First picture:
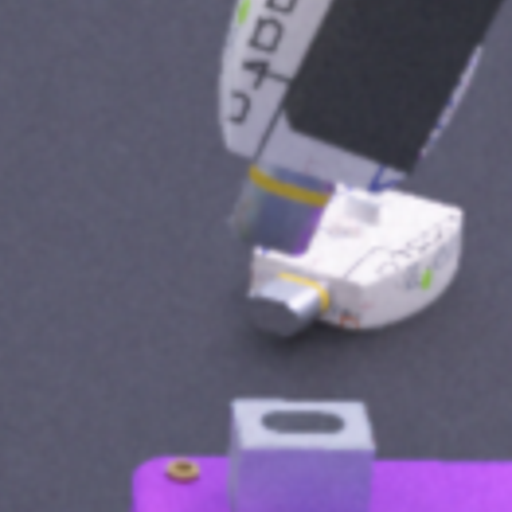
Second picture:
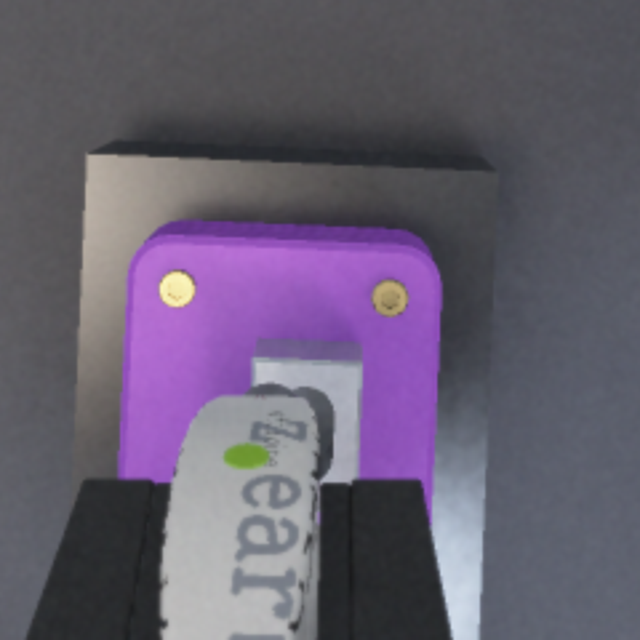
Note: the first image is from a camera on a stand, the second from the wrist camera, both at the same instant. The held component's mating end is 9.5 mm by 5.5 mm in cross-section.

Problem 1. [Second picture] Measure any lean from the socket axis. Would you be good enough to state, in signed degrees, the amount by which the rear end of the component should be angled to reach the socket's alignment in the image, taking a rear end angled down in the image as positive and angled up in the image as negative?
-17.8°
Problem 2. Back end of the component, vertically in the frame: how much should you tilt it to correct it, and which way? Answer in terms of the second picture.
17.8°, up
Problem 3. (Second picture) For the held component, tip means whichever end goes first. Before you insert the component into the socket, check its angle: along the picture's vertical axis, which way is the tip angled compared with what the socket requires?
Up
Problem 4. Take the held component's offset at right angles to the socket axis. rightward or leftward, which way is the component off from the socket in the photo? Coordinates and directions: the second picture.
leftward
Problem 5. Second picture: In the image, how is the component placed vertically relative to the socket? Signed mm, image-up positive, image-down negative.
+6.0 mm
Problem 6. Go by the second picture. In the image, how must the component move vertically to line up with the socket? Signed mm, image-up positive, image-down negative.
-6.0 mm
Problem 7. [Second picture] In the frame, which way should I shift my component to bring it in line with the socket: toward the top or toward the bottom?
bottom
